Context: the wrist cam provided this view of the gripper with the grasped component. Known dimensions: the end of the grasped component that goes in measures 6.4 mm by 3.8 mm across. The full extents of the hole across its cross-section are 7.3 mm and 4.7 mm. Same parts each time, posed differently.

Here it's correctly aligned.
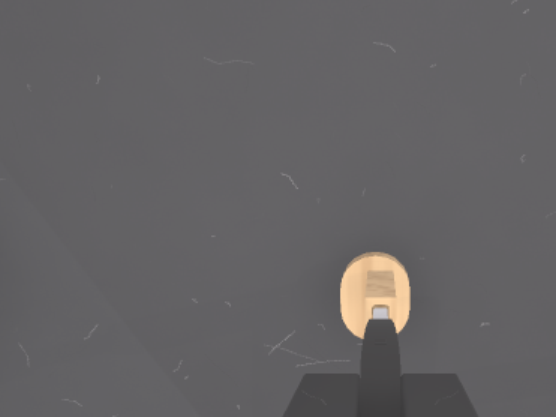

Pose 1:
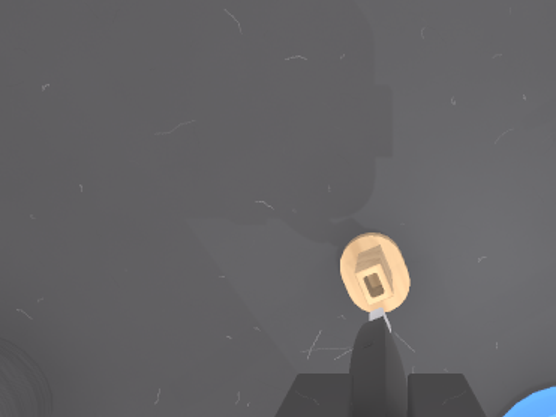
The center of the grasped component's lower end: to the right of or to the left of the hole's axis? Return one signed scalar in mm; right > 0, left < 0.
1.9

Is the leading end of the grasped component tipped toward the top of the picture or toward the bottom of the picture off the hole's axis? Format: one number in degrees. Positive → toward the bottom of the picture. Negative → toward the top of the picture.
0
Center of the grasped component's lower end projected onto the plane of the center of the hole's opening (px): [380, 299]
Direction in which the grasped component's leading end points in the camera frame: [0.00, -0.28, 0.96]

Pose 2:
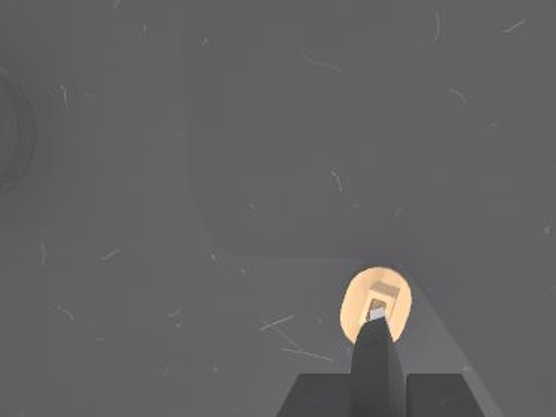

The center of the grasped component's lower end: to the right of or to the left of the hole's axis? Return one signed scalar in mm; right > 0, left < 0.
2.1

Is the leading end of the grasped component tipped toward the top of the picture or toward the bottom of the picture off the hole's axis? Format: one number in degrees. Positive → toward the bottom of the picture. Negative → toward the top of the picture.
-9
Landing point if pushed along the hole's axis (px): [383, 314]
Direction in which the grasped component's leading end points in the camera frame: [0.00, -0.28, 0.96]

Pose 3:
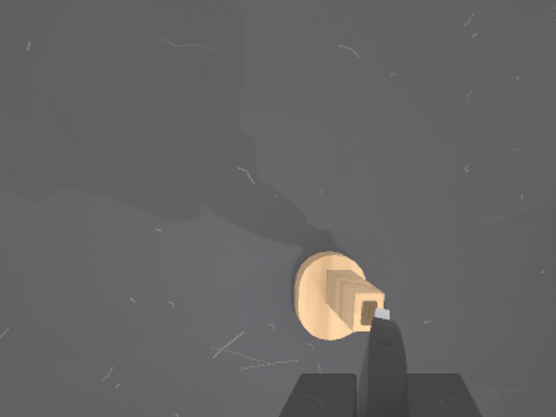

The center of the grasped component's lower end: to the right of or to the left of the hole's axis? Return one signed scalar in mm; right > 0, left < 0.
1.4

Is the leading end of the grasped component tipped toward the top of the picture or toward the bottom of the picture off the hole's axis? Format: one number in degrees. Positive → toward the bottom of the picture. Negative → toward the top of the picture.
-1
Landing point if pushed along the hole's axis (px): [373, 313]
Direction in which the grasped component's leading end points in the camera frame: [0.00, -0.28, 0.96]

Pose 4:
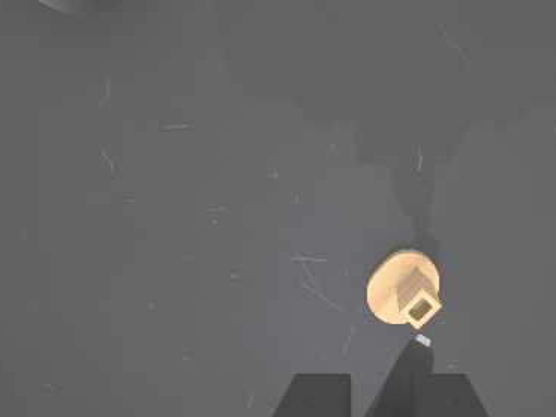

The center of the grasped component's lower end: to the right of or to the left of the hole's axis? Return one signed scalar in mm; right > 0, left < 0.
-2.6

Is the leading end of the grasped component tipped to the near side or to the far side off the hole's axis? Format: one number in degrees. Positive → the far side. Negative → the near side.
8
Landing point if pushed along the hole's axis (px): [413, 316]
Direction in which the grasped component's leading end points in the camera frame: [0.16, -0.17, 0.97]

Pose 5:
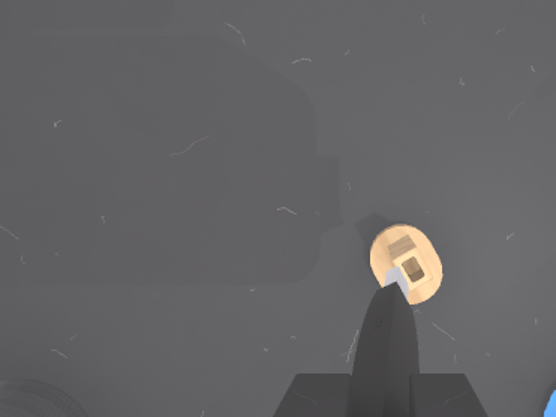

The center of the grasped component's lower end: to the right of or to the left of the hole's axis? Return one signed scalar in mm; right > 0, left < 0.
-6.2

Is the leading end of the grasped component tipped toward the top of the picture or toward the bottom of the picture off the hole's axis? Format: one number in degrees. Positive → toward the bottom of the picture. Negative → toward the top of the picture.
-13
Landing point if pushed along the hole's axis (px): [393, 265]
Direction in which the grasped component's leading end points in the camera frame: [0.07, -0.45, 0.89]

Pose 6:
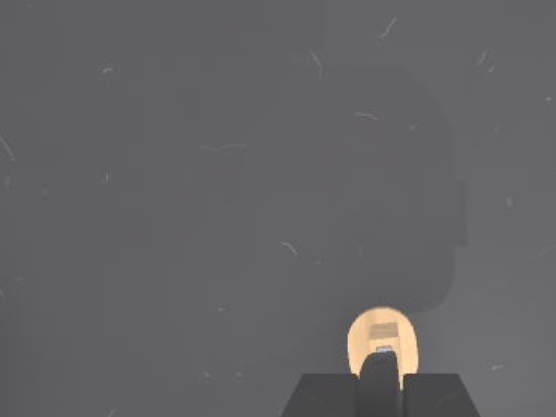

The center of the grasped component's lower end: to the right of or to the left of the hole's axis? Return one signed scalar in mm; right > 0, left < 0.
0.0

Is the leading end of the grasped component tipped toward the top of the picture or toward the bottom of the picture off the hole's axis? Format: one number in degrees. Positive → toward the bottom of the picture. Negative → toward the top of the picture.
0
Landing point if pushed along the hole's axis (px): [385, 358]
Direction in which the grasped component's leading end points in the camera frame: [0.02, -0.12, 0.99]

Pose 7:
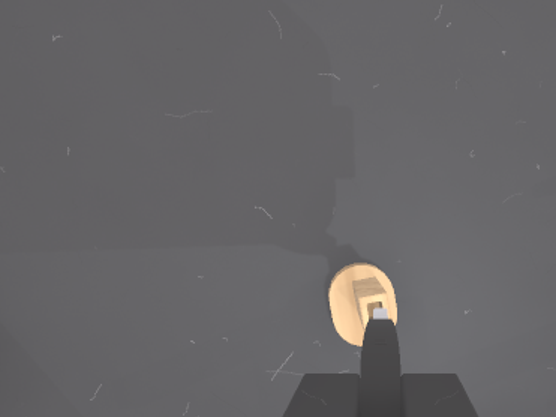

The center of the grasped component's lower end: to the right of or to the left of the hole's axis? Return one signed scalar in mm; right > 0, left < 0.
-0.1

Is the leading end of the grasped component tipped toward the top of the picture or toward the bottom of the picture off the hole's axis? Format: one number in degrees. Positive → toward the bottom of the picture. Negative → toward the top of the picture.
-5
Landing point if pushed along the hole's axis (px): [375, 309]
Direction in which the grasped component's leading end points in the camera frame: [0.00, -0.28, 0.96]
